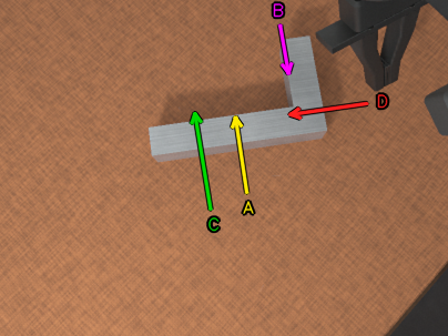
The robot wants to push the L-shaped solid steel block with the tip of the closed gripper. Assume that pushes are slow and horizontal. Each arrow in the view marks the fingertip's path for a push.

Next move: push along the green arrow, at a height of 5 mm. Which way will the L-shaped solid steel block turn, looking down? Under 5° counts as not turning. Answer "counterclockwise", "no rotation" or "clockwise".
clockwise
